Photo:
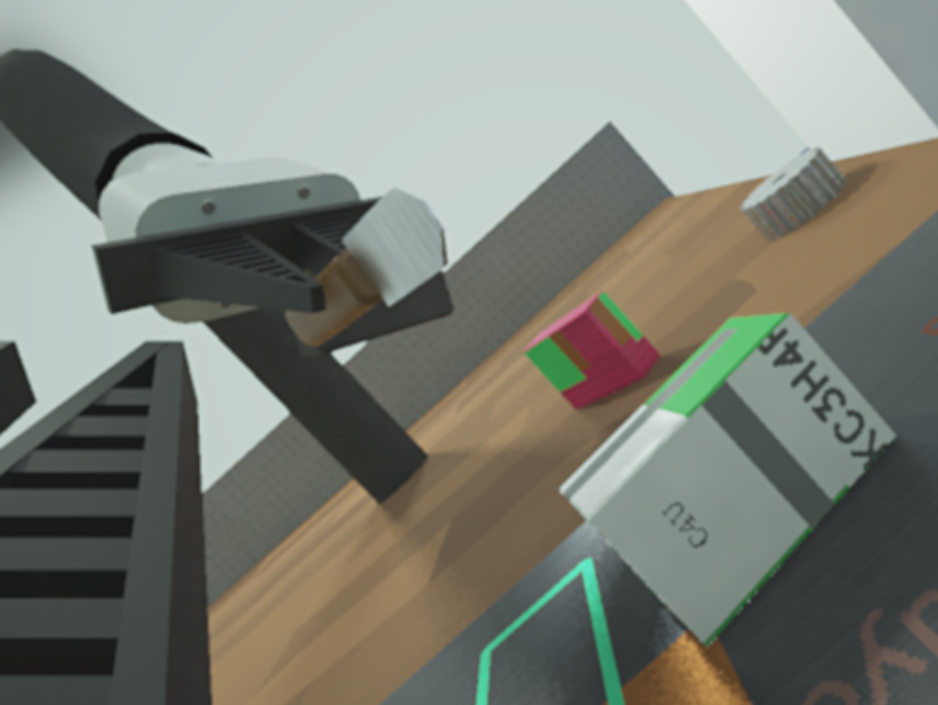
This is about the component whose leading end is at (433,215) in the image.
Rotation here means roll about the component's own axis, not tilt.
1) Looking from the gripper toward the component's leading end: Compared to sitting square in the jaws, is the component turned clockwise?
yes

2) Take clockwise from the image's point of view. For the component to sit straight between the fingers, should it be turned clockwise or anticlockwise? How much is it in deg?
clockwise, 16°

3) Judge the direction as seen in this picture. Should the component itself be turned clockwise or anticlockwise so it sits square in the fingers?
clockwise
